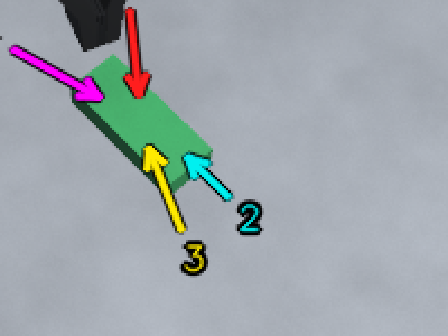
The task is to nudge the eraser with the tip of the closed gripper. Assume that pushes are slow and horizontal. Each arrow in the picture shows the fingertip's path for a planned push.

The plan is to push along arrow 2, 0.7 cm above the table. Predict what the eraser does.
It slides along with almost no turn.
